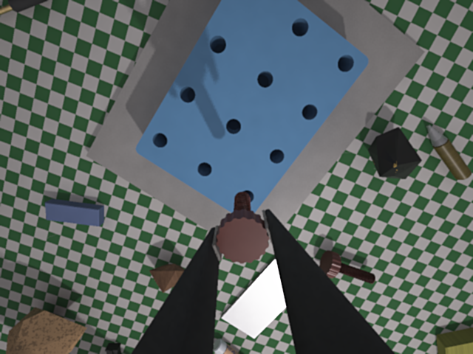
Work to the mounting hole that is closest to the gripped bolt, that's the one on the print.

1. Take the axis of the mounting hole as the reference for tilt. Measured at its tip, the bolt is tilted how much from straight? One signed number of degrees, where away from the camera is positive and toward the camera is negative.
-3°

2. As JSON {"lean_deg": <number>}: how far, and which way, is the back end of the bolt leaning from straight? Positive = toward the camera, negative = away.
{"lean_deg": -3}

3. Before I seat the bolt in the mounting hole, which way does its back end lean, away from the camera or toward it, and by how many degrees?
Away from the camera, by 3 degrees.

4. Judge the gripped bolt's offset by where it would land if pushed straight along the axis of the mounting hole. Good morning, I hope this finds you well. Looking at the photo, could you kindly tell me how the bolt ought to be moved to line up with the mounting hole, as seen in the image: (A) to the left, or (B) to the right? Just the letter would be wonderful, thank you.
B

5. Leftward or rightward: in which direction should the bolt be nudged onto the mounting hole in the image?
Rightward

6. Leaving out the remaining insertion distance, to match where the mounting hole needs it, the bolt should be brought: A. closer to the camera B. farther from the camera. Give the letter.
B

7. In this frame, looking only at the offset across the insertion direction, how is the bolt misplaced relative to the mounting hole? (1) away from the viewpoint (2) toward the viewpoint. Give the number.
2
